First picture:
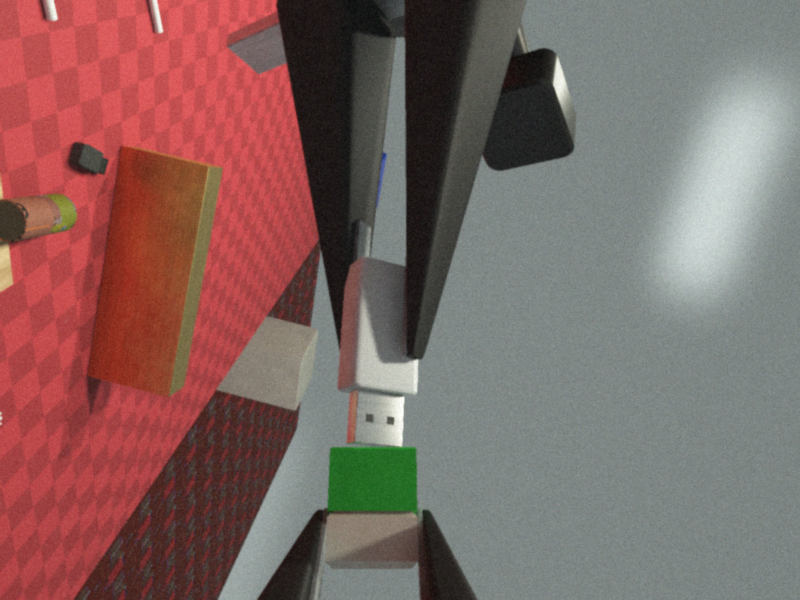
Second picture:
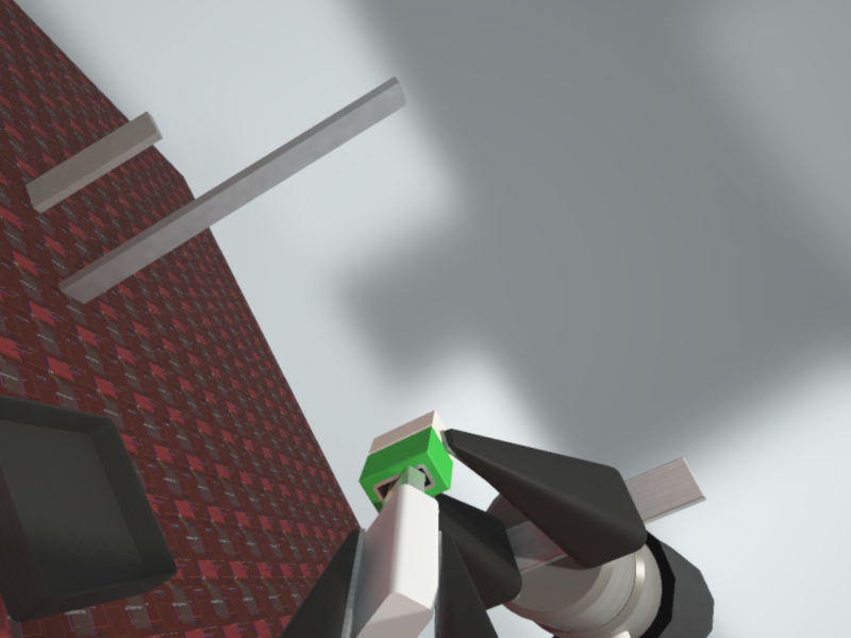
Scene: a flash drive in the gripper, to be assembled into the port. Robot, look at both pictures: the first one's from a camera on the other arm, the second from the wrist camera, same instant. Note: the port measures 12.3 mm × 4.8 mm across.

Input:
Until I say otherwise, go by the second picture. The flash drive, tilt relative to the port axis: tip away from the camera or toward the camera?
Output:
Toward
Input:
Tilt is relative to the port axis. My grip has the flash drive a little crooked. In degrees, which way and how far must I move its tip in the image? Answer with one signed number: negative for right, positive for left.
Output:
-4.5°
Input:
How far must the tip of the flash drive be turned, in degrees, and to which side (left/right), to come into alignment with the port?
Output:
4.5 degrees, right
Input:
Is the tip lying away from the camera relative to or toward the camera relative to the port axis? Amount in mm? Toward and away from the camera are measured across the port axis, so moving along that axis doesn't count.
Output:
Toward, 0.1 mm
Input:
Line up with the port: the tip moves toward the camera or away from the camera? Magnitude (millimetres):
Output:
Away, 0.1 mm
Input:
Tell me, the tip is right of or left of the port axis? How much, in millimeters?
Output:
0.0 mm
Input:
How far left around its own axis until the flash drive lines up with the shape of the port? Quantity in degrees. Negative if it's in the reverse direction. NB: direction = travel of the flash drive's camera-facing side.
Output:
-28.5
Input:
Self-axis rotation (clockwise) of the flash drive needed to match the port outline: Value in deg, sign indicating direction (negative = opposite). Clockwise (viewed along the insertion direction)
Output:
28.5
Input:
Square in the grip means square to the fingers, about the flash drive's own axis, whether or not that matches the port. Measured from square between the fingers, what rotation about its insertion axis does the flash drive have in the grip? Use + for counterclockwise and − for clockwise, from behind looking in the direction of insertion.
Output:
-31.1°
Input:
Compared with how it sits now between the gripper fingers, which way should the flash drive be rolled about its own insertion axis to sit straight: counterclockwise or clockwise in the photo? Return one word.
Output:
counterclockwise
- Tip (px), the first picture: (374, 446)
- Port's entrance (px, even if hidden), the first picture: (374, 451)
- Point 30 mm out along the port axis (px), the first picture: (375, 326)
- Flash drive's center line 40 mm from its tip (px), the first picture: (382, 280)
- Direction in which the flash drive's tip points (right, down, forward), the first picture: [-0.04, 0.94, -0.35]
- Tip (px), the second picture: (403, 488)
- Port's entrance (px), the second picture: (404, 485)
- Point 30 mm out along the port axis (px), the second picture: (385, 567)
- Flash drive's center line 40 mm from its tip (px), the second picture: (392, 617)
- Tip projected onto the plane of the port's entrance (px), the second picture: (404, 485)
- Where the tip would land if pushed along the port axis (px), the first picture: (374, 451)
